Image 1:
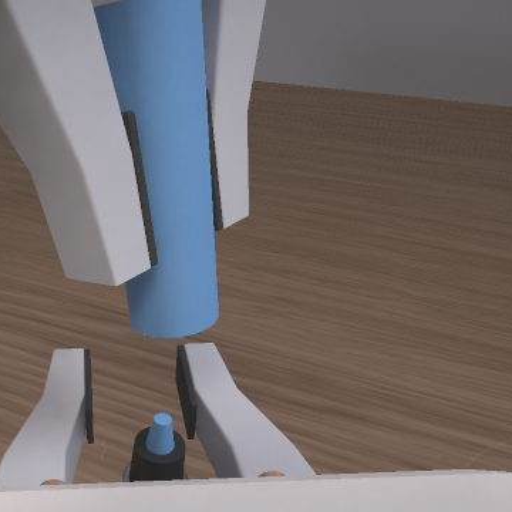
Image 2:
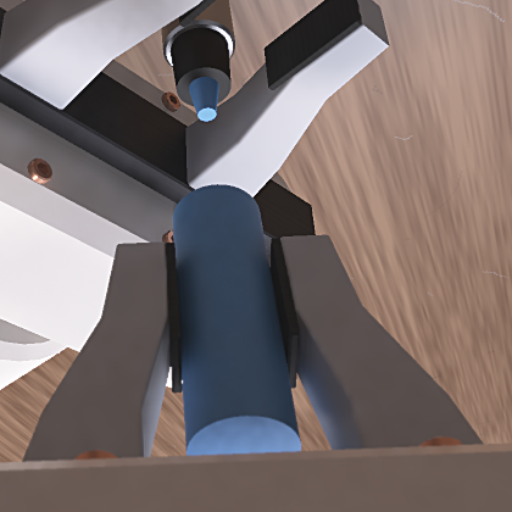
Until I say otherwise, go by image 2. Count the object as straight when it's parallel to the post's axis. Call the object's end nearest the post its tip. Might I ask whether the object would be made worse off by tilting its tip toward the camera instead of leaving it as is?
No
